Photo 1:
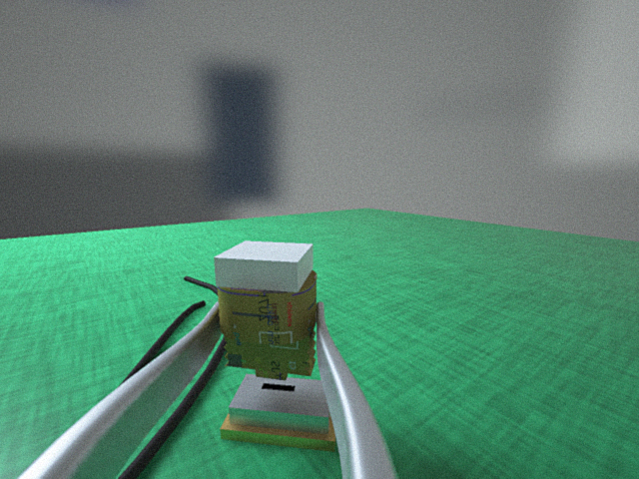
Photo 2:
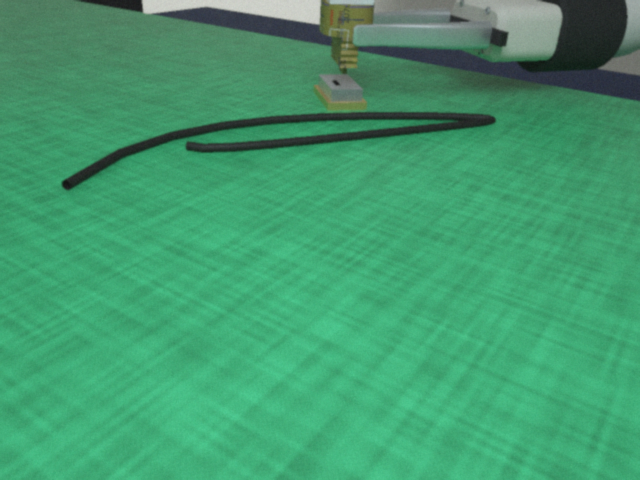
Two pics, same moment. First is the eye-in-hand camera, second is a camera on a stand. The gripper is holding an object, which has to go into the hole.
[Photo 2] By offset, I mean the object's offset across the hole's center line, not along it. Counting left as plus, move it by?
4.2 mm

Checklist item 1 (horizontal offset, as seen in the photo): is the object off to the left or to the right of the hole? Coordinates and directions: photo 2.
Right

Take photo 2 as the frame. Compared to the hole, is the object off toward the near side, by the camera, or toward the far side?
Toward the near side, 0.8 mm.

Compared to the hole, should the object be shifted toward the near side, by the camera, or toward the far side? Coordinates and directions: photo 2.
Toward the far side, 0.8 mm.

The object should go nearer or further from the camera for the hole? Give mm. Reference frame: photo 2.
Further, 0.8 mm.
